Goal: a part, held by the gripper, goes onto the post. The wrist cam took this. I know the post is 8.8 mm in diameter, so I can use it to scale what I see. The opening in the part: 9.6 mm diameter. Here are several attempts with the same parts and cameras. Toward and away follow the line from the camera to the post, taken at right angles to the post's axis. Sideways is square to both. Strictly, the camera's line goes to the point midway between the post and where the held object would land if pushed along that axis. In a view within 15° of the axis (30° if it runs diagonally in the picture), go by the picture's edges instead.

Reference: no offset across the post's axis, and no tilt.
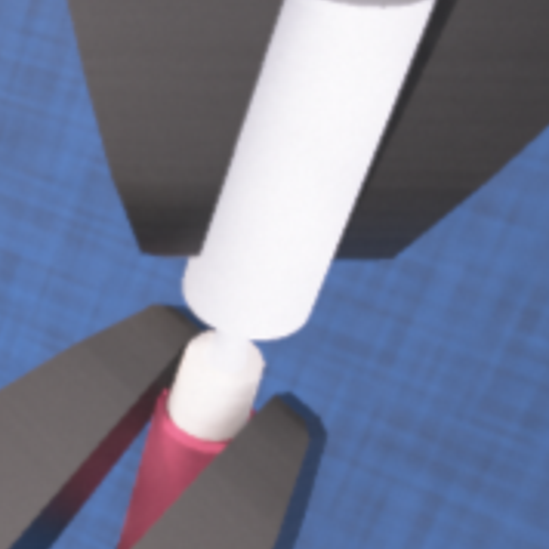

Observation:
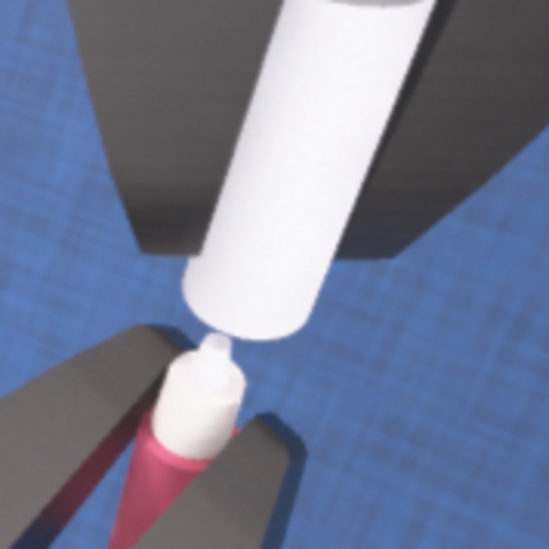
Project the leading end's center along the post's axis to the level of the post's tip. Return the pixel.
(231, 337)
